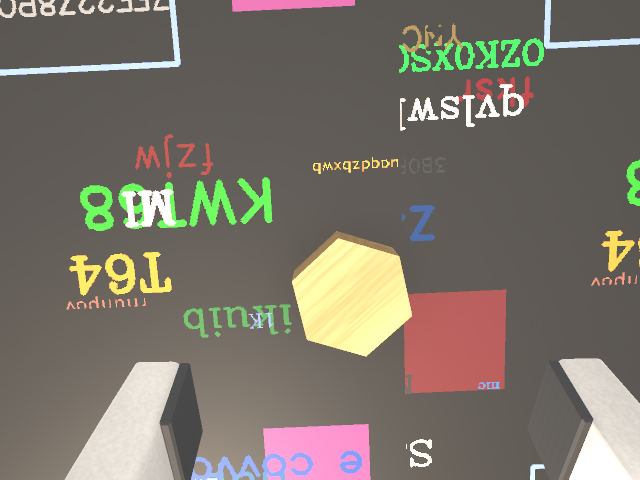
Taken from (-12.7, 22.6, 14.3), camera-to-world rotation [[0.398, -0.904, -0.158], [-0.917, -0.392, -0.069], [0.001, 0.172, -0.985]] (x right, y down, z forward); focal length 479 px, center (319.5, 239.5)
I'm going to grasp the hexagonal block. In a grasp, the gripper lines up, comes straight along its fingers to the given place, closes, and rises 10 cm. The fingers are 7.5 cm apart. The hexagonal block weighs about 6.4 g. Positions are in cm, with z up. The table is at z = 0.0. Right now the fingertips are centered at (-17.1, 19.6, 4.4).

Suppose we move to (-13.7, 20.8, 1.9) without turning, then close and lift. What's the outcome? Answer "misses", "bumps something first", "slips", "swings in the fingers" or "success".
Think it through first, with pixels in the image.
Open fingertips: (222, 223) and (510, 220)
Their height above the table: 1.9 cm
Way in: clear.
Between the pads: nothing. They close 0.2 cm short of it.
Answer: misses

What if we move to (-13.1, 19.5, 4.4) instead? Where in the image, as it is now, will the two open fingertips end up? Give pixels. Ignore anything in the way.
(266, 239) and (626, 236)

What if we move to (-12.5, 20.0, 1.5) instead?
(269, 190) and (552, 187)

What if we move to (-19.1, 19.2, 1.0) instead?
(212, 403) and (463, 401)

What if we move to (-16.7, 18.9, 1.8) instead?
(249, 347) and (523, 345)

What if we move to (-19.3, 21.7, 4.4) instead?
(70, 448) and (402, 446)
